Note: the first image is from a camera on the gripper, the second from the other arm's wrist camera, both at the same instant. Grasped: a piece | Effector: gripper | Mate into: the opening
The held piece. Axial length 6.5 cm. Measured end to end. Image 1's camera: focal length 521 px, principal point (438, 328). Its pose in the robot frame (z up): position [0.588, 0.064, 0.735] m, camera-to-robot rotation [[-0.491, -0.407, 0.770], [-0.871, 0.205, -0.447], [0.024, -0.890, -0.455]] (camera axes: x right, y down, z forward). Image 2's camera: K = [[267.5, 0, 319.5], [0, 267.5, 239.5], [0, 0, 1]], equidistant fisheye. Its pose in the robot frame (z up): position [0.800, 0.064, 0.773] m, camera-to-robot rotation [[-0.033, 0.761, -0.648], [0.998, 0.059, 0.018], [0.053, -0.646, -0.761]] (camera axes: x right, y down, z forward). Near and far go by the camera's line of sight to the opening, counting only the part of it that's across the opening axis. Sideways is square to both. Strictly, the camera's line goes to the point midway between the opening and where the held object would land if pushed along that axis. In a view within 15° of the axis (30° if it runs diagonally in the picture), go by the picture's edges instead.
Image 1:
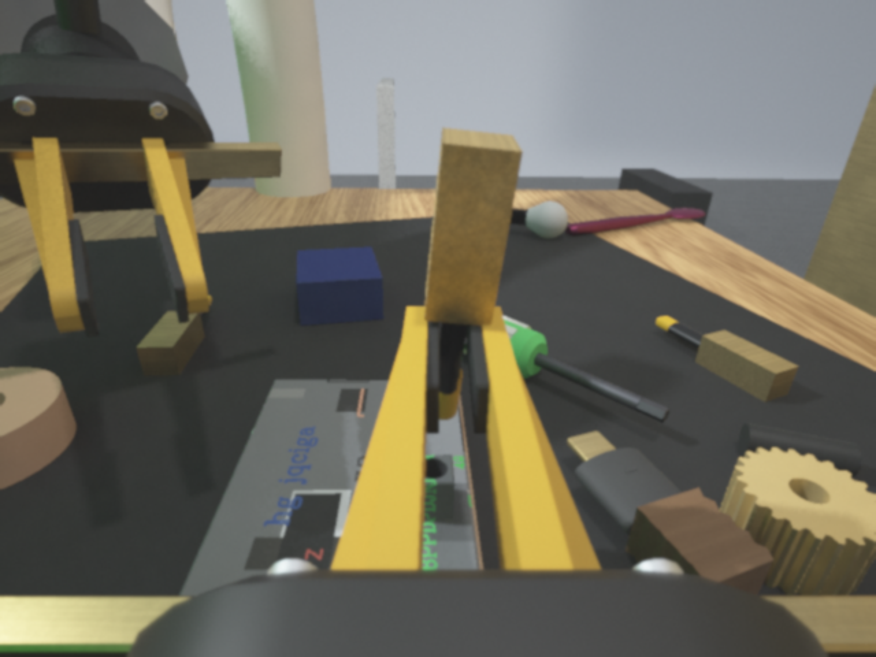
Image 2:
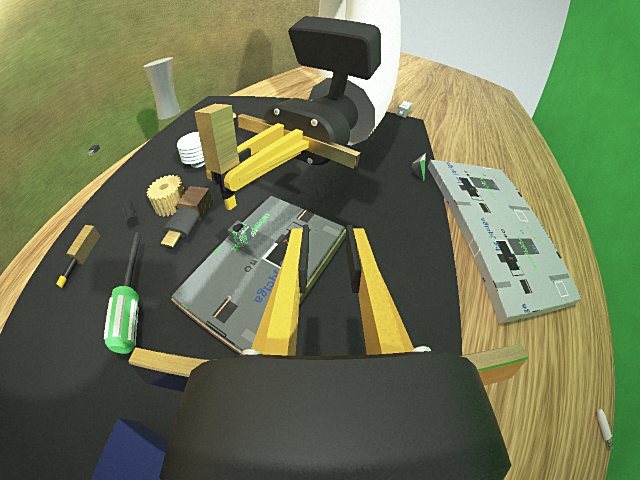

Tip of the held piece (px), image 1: (442, 411)
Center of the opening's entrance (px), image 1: (432, 467)
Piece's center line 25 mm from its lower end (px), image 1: (454, 325)
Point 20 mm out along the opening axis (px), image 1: (434, 405)
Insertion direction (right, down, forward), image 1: [-0.02, 0.89, 0.45]
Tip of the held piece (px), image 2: (231, 206)
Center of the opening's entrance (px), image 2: (238, 227)
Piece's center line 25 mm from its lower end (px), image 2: (224, 173)
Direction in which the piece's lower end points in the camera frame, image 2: [-0.02, 0.72, 0.69]
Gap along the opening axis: 18.4 mm
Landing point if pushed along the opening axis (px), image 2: (236, 226)
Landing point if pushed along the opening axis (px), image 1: (440, 468)
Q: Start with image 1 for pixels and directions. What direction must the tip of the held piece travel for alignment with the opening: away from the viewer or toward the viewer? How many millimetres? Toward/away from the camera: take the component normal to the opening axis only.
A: 0.1 mm toward
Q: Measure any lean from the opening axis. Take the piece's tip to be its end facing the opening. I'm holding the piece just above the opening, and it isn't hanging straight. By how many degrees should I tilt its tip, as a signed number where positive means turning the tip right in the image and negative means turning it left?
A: 5°
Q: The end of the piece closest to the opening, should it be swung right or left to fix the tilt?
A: It should be swung right.
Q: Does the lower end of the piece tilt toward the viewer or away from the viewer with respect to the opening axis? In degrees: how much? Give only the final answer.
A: 4° away
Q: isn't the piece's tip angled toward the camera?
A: no
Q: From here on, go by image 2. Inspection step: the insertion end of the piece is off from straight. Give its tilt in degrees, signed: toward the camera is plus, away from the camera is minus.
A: 6°
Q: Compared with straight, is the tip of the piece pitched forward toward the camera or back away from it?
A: The tip is pitched forward toward the camera.
